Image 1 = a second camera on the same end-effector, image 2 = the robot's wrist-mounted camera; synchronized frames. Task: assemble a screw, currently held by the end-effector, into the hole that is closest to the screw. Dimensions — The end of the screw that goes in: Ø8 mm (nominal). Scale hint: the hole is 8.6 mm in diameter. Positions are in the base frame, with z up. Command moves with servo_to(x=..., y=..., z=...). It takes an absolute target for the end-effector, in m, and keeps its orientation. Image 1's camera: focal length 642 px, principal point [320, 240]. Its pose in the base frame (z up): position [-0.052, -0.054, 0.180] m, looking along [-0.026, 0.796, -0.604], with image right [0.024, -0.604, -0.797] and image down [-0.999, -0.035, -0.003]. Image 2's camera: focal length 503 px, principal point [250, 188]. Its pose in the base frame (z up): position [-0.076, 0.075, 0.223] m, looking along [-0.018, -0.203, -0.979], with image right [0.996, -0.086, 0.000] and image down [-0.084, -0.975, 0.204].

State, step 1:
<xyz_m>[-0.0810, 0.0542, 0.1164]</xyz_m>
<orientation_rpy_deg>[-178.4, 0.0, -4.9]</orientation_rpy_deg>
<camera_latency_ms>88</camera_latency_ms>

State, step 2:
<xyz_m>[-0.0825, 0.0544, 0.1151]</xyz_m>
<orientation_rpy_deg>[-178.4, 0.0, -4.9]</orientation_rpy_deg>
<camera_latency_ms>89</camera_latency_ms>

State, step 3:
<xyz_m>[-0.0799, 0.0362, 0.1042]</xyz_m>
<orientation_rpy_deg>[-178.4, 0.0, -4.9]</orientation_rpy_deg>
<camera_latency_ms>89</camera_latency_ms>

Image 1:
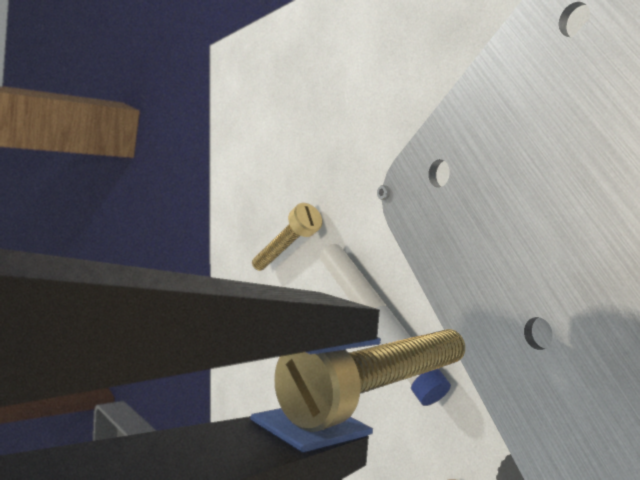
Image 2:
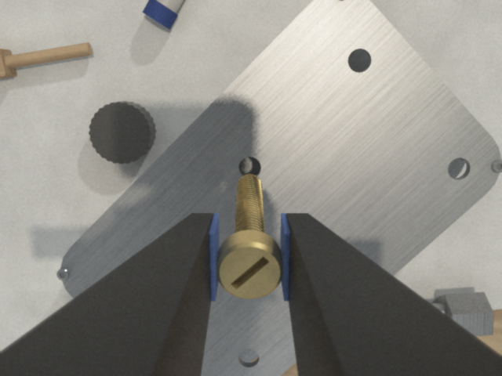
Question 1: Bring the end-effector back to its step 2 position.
servo_to(x=-0.0825, y=0.0544, z=0.1151)

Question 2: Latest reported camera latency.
89 ms
